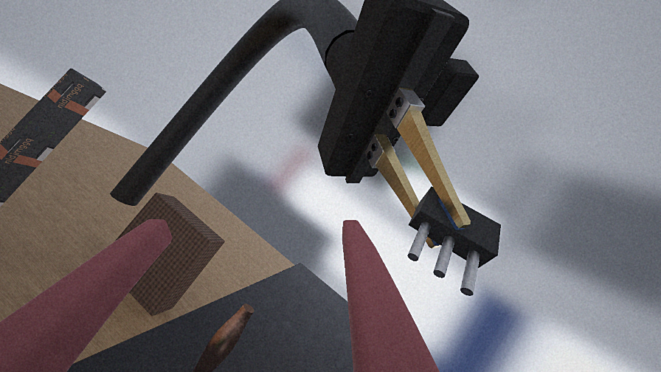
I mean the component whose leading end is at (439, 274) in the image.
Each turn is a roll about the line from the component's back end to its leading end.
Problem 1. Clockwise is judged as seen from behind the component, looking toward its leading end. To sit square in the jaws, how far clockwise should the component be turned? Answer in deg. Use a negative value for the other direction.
-5
